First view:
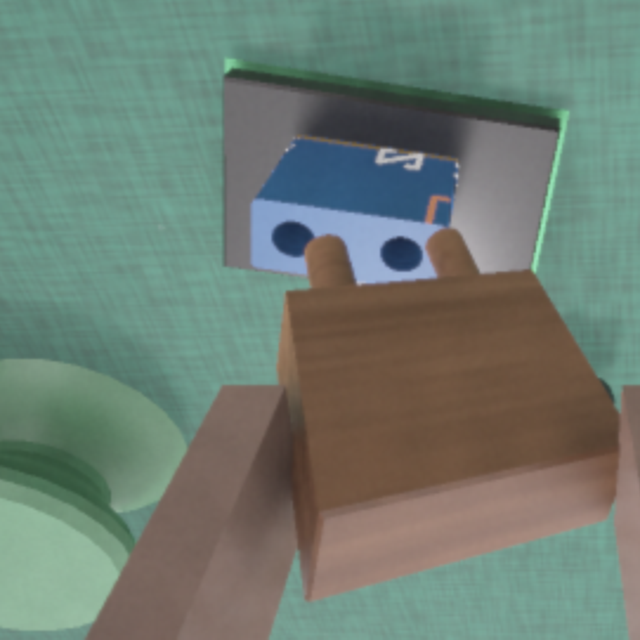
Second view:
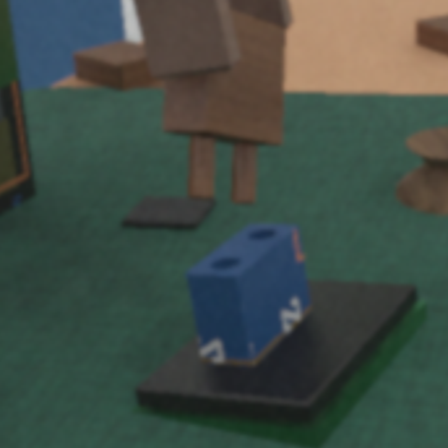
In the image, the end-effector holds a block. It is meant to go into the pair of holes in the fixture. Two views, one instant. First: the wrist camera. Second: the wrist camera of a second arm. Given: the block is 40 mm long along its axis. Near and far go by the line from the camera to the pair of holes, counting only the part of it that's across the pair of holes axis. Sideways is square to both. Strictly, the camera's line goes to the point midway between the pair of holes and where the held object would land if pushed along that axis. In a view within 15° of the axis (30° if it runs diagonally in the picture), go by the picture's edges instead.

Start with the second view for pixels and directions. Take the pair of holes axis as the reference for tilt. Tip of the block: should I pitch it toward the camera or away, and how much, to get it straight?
Away, 20°
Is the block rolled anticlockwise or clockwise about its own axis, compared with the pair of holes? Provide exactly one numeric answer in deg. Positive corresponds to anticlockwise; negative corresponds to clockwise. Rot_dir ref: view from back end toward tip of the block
-3
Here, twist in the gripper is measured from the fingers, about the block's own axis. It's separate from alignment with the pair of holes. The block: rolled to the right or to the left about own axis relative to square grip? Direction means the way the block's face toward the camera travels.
left
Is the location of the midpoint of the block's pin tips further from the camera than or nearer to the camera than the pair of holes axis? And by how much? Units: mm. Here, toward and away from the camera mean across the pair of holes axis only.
9.6 mm further
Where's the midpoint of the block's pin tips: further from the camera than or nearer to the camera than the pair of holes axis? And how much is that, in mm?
9.6 mm further
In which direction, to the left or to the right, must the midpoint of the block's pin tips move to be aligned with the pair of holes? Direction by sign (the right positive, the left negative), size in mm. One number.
+2.9
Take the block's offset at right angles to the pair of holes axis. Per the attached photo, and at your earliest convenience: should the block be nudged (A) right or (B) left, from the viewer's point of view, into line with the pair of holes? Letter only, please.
A
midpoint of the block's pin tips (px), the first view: (385, 244)
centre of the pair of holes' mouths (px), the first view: (347, 246)
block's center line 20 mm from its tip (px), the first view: (425, 355)
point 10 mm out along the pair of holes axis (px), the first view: (330, 292)
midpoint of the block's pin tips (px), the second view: (222, 201)
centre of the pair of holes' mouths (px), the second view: (244, 248)
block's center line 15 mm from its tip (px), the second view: (224, 131)
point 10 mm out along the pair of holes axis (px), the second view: (236, 203)
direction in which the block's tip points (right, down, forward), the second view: [-0.04, 1.00, -0.02]
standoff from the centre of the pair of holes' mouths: 7.9 mm
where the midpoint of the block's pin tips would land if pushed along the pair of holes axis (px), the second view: (228, 236)
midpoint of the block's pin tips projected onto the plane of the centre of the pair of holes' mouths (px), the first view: (396, 211)
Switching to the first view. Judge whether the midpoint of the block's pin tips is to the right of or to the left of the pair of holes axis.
right
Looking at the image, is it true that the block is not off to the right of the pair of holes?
No
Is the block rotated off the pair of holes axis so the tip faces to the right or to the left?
left
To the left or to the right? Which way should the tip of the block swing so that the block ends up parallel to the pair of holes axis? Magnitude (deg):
23° right
